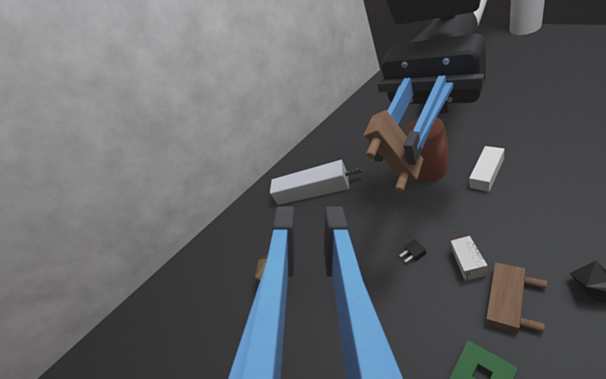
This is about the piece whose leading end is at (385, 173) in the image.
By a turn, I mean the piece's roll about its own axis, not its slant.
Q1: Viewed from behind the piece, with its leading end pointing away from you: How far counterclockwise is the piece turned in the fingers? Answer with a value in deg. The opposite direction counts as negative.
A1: -22.3

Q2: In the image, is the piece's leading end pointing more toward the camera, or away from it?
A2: toward

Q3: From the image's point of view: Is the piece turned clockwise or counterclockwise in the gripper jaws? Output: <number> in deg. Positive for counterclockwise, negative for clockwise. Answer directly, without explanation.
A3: +22.3
